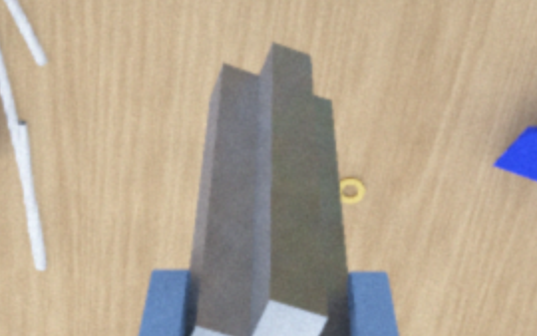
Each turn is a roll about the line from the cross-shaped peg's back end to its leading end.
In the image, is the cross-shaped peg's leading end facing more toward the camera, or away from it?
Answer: Away
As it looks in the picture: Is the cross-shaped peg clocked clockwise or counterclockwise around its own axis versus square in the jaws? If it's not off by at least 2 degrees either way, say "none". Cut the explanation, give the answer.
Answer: Clockwise
